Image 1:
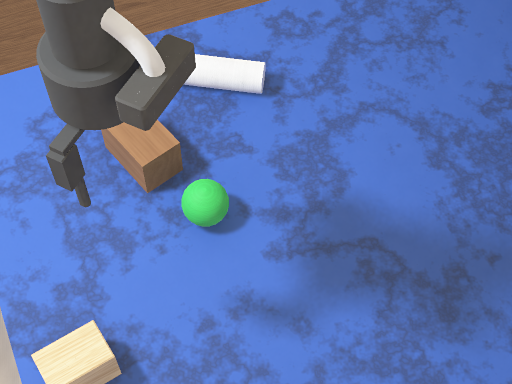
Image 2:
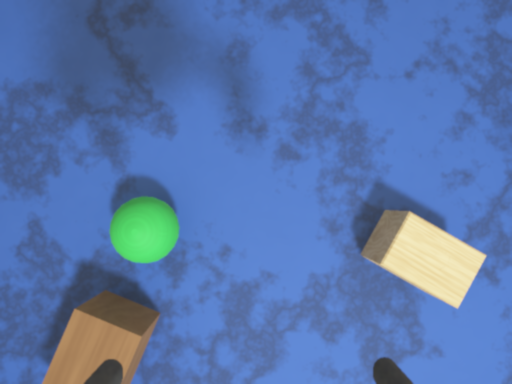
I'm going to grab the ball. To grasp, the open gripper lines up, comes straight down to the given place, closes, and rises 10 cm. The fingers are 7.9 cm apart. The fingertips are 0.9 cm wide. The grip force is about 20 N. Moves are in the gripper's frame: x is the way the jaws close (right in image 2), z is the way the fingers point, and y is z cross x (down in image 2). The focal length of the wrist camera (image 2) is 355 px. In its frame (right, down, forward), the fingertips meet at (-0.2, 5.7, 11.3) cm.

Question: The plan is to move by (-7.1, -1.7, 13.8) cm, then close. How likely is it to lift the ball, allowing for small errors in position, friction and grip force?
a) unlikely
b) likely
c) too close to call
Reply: a
